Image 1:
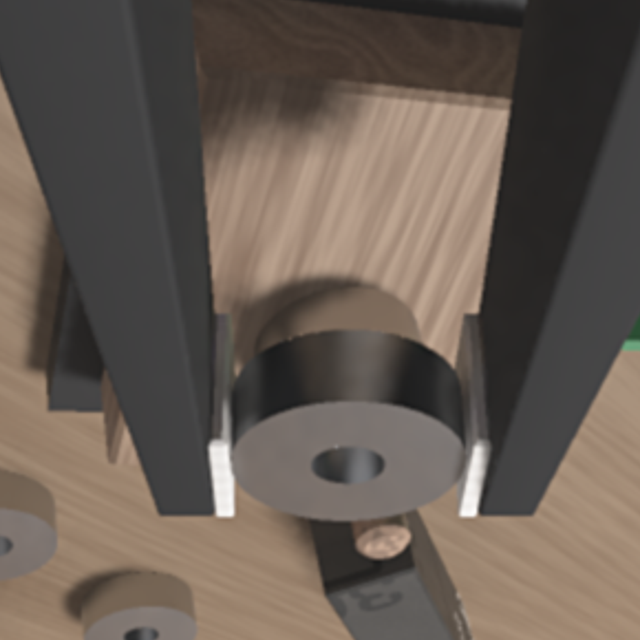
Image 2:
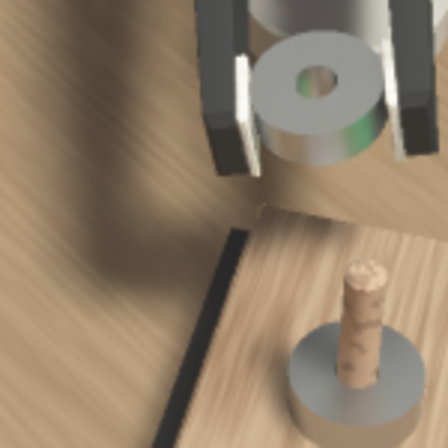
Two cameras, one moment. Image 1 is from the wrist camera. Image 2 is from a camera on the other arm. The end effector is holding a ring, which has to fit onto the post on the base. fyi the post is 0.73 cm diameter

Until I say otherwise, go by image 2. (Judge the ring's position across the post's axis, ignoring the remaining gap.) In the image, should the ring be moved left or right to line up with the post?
Right
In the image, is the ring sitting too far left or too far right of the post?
Left
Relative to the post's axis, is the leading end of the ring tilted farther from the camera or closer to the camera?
farther
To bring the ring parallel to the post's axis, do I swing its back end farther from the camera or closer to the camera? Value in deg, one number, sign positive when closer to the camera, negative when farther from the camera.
-7
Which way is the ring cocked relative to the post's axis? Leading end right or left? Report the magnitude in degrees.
right, 9°
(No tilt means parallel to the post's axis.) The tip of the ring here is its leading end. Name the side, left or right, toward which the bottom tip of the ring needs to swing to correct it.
left
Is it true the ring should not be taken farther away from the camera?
Yes
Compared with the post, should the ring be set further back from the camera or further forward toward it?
Further forward
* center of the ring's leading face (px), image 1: [346, 394]
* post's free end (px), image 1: [384, 547]
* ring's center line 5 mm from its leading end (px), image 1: [347, 433]
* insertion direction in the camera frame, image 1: [-0.16, -0.79, 0.59]
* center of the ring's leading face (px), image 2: [321, 113]
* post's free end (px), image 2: [366, 270]
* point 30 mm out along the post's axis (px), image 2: [377, 144]
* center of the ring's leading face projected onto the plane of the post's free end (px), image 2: [321, 123]
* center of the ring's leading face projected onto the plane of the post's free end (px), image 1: [342, 376]
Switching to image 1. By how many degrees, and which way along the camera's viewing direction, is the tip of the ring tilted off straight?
4° toward the camera
